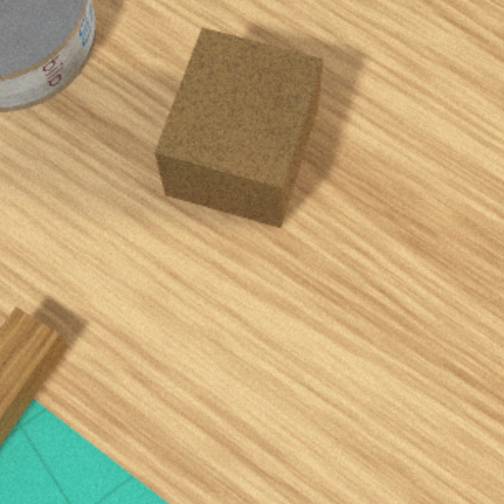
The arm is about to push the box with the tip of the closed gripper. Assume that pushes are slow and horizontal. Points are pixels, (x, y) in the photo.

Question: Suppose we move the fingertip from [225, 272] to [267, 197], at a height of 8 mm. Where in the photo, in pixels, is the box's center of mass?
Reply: [242, 129]

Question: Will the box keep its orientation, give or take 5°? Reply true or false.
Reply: false
